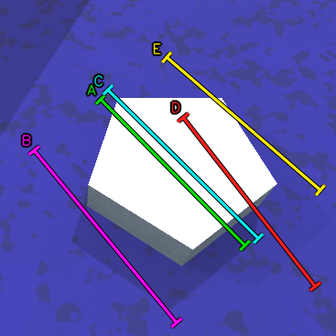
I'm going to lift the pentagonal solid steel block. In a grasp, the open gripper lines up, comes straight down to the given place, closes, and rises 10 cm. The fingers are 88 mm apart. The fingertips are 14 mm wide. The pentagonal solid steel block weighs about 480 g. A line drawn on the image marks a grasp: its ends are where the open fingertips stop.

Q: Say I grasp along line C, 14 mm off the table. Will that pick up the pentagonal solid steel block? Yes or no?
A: Yes
